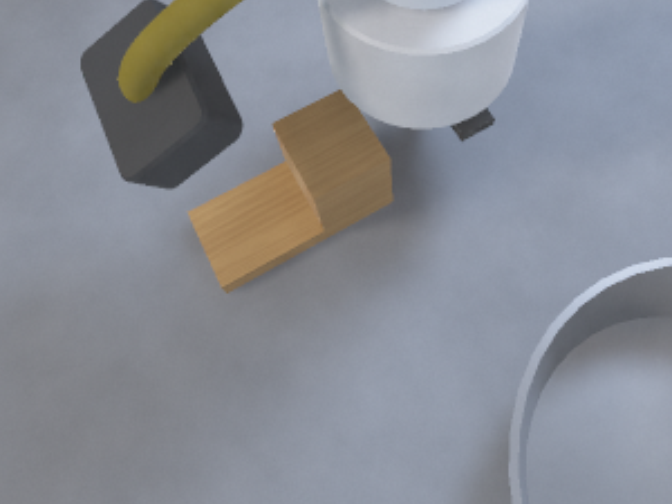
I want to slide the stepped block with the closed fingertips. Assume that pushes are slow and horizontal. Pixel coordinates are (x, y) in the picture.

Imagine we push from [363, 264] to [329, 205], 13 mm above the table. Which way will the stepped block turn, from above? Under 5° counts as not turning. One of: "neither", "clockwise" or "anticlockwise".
neither
